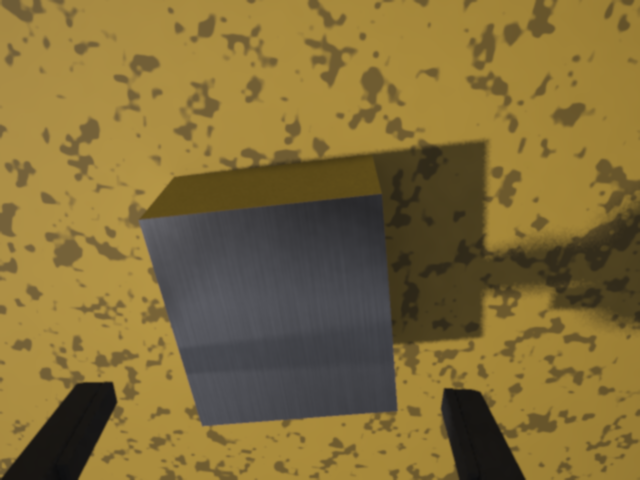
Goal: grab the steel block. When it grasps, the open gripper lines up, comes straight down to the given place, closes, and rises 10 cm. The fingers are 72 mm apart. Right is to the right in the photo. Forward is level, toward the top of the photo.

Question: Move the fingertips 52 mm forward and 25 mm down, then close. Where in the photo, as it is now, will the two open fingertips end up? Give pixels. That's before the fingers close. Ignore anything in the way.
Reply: [115, 128] and [442, 132]

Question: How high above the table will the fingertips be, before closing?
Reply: 8 mm

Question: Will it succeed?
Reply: No
